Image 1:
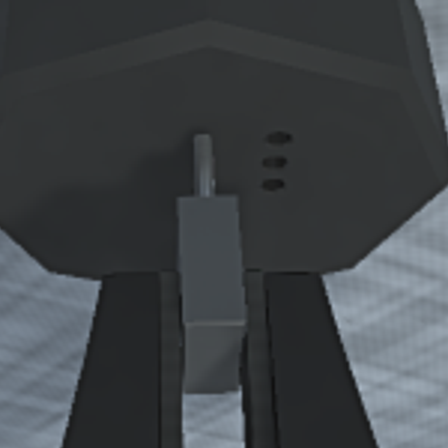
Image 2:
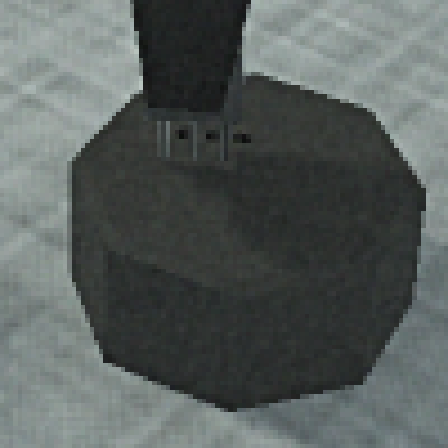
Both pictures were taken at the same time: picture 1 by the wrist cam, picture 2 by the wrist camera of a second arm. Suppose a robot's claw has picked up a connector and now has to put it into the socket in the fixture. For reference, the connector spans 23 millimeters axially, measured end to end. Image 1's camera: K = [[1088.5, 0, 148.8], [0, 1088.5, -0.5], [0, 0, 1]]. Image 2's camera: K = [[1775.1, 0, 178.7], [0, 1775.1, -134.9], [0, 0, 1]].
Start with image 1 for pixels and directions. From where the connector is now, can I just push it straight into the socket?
Not yet. Swing the connector's tail end 2 degrees away from the viewer, pivoting on its leading end. Move the connector 8.5 mm to the right and 3.6 mm away from the viewer. Then guide it straight in.
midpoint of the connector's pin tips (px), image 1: [201, 164]
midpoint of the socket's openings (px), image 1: [275, 164]
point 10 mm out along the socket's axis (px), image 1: [282, 241]
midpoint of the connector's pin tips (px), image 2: [194, 156]
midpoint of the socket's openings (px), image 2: [214, 135]
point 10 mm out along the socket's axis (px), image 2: [216, 89]
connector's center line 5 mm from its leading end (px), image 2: [194, 132]
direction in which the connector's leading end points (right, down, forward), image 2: [0.00, 0.89, 0.45]
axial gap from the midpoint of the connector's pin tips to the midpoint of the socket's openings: 1.8 mm
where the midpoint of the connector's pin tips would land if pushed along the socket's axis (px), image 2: [193, 164]
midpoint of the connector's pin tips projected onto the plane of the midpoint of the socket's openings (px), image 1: [201, 151]
